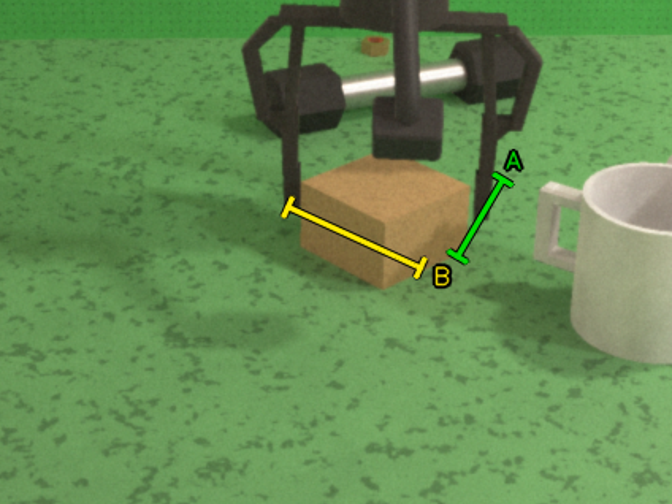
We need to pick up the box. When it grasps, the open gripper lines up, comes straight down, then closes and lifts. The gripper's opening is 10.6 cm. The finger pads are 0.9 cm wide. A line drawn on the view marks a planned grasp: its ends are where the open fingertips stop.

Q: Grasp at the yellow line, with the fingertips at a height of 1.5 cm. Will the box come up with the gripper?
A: Yes
